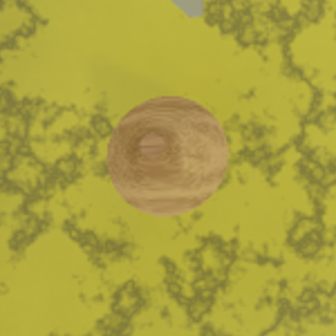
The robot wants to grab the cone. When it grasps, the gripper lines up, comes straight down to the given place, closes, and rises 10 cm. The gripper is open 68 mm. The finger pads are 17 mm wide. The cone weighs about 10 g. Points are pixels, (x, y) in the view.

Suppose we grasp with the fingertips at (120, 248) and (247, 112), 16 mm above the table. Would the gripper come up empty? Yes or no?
Yes
